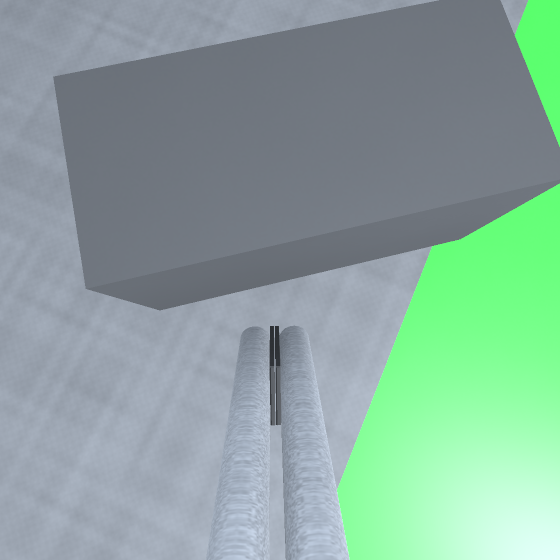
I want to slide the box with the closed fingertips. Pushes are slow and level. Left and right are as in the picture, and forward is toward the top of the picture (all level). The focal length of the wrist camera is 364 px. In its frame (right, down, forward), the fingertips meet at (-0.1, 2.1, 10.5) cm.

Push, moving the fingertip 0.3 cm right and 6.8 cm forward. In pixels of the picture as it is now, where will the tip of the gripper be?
(283, 135)

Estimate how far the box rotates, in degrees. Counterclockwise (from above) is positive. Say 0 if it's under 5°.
-31

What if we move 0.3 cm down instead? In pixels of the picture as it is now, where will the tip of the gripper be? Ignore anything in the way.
(274, 351)

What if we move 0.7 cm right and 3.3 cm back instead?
(300, 475)
